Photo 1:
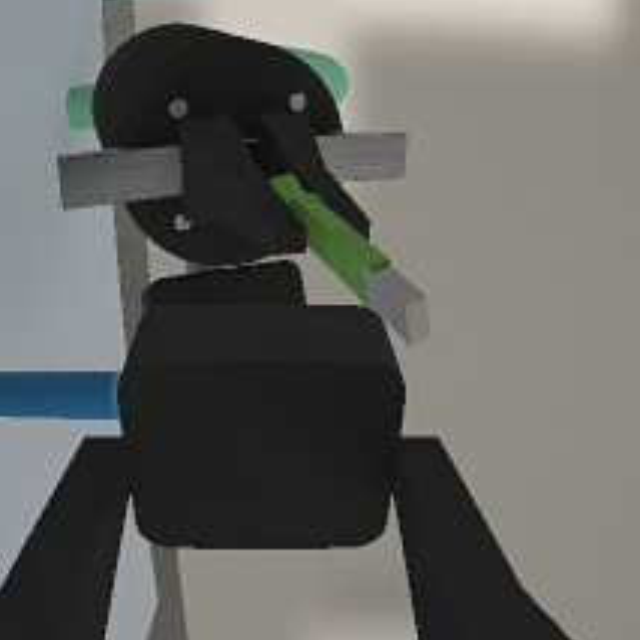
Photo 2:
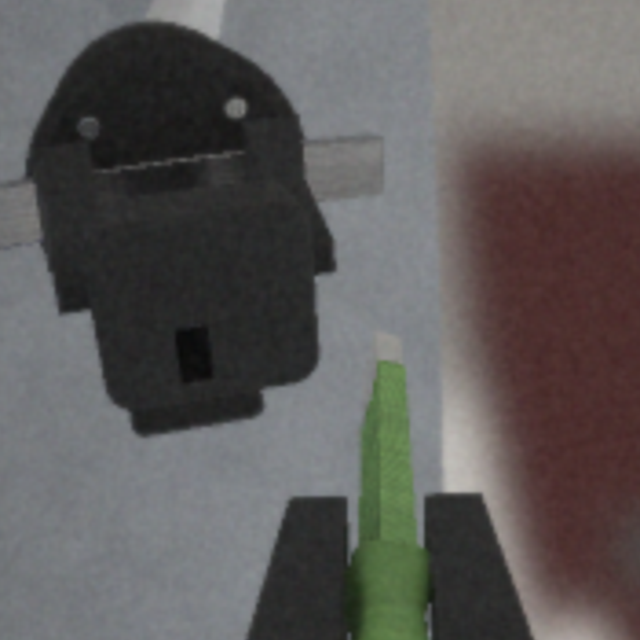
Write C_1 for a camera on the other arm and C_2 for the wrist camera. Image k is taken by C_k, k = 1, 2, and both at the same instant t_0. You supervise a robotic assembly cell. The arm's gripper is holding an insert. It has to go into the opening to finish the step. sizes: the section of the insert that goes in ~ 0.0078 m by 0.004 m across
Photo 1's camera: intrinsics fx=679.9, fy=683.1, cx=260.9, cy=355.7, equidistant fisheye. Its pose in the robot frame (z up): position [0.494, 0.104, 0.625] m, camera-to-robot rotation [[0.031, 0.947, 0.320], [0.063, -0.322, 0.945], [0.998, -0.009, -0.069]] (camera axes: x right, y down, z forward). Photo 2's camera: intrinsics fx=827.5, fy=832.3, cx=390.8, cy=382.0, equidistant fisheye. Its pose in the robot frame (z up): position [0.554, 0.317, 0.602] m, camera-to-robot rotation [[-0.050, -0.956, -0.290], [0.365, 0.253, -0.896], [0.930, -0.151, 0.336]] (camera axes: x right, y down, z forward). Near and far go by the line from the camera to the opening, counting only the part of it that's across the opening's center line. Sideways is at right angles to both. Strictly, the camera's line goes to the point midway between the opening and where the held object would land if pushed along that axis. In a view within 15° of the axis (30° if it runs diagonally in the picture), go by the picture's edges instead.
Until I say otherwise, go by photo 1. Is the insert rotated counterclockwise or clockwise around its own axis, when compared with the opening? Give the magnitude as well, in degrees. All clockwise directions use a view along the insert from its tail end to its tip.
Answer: clockwise, 15 degrees
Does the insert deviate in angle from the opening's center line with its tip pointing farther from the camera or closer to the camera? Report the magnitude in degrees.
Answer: farther, 5 degrees
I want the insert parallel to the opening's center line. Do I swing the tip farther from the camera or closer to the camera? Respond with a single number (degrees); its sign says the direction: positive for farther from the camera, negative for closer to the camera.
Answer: -5
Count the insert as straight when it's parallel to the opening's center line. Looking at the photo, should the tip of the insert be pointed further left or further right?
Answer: It should be pointed further left.
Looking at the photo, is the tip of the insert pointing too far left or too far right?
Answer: It's pointing too far right.
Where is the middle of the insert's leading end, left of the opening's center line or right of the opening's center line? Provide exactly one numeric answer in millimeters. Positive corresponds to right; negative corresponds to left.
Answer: +26
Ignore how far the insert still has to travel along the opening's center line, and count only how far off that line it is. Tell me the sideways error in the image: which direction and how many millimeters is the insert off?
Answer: Right, 26 mm
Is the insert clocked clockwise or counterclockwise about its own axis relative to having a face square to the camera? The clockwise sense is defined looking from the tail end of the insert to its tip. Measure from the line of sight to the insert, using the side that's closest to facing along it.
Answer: counterclockwise
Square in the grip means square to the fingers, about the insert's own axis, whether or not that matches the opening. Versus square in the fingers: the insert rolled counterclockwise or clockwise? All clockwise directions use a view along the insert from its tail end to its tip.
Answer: clockwise
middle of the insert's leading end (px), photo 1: (418, 322)
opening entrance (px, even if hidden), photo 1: (242, 355)
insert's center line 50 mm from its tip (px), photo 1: (305, 216)
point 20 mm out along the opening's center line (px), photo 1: (245, 295)
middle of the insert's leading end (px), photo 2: (381, 356)
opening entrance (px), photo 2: (194, 355)
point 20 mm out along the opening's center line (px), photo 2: (211, 418)
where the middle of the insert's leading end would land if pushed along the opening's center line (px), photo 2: (363, 331)
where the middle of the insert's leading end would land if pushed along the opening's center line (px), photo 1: (431, 352)
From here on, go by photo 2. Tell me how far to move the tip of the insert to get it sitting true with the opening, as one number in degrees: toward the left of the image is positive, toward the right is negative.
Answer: 17°
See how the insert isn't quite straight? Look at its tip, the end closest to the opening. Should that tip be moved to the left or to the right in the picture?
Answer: Left
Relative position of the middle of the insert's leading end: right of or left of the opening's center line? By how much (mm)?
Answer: right, 25 mm
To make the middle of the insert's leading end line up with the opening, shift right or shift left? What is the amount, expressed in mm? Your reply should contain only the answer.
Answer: left, 25 mm
